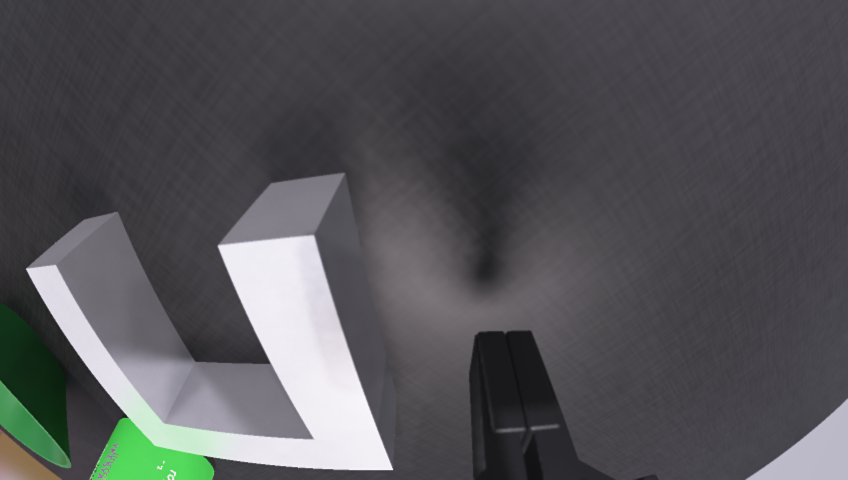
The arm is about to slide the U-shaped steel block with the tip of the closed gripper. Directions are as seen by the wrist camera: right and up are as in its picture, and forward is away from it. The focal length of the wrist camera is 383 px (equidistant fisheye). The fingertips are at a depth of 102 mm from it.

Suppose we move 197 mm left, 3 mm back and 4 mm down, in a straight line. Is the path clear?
No.

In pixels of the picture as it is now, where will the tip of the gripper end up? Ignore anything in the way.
(23, 321)

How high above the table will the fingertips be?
29 mm

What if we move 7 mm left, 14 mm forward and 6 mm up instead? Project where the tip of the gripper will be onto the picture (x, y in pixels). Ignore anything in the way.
(468, 323)

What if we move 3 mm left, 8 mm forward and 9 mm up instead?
(484, 317)

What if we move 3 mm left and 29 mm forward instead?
(474, 331)

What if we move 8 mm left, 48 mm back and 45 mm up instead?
(513, 155)

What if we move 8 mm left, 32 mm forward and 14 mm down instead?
(459, 367)
